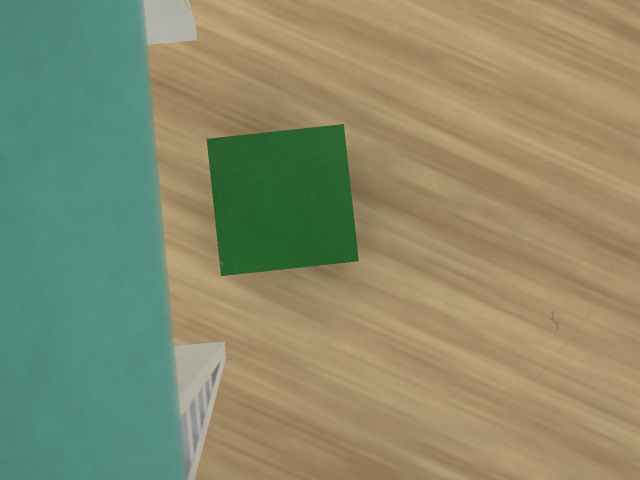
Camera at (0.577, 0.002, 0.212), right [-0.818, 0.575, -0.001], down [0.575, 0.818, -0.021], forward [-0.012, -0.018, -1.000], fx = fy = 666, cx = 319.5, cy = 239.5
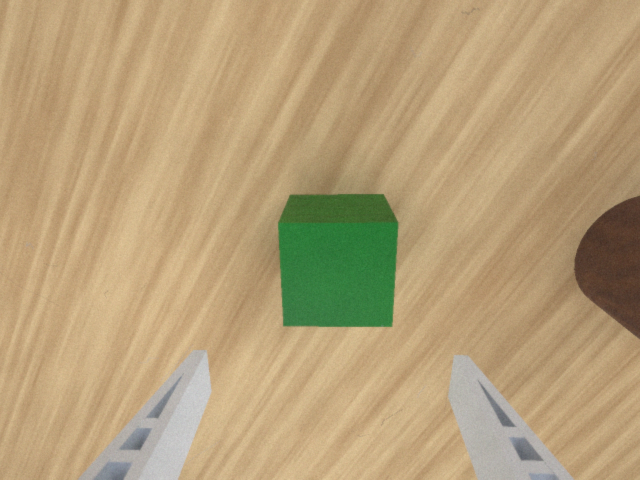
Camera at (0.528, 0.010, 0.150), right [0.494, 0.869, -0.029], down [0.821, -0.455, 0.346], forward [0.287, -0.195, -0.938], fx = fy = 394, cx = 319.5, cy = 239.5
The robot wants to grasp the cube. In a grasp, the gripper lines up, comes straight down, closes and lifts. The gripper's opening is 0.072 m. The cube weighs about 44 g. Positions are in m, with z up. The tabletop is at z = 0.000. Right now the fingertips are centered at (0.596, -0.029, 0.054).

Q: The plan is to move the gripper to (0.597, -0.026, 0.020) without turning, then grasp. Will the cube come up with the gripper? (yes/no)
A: yes

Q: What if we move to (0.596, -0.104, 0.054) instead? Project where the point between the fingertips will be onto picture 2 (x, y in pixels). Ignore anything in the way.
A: (133, 461)

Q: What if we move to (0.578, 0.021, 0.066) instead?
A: (478, 270)
